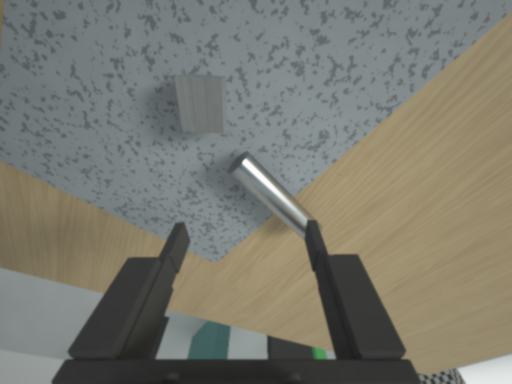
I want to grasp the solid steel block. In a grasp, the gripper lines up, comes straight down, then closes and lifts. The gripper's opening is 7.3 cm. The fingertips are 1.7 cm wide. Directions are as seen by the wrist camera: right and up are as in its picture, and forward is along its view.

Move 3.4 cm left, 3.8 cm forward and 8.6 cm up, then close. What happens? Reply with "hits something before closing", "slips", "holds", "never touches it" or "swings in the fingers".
holds
